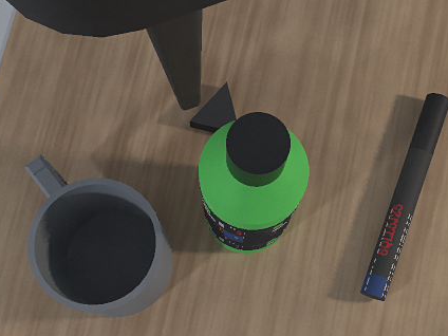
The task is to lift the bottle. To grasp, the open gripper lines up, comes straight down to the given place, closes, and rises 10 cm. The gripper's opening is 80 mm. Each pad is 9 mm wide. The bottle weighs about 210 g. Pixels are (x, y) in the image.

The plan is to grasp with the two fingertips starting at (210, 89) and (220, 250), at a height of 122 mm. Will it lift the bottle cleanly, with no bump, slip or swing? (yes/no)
no
